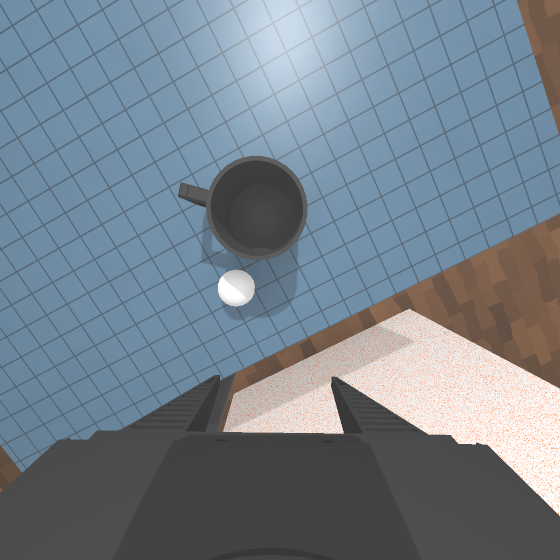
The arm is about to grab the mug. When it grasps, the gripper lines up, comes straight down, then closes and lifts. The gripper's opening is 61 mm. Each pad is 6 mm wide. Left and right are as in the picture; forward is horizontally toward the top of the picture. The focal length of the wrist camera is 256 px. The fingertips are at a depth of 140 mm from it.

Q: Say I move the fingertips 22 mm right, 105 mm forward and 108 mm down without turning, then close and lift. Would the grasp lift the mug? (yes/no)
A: yes
